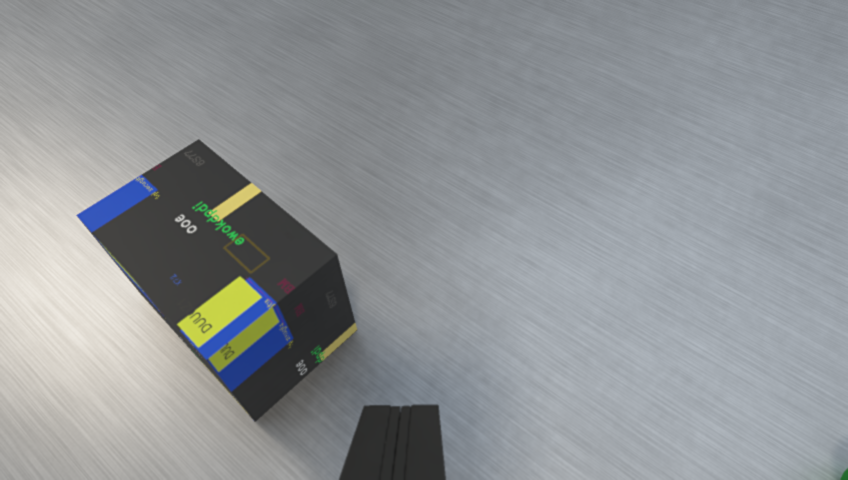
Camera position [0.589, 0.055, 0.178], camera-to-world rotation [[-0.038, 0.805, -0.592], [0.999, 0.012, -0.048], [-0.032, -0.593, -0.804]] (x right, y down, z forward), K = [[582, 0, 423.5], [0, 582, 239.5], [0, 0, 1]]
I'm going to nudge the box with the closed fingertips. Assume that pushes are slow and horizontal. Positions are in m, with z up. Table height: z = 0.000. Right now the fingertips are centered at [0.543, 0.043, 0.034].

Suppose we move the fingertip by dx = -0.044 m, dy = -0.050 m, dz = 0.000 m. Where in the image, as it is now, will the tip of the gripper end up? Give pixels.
[242, 281]

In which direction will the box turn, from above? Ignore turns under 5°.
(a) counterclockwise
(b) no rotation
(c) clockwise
b
